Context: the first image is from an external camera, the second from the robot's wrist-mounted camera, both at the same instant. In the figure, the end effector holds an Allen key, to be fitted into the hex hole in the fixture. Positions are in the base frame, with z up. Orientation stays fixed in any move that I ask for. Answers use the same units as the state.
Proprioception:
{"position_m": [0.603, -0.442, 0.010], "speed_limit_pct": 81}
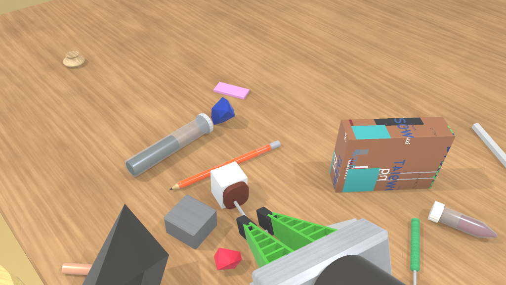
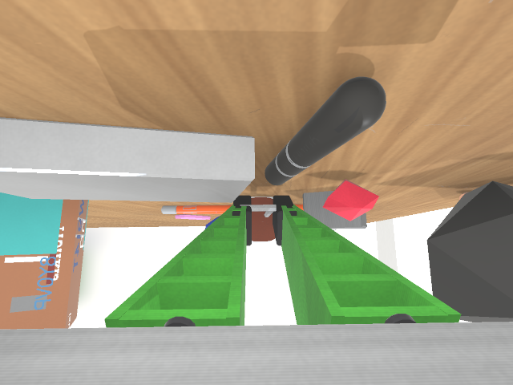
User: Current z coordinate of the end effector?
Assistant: 0.010
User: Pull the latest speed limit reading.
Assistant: 81%
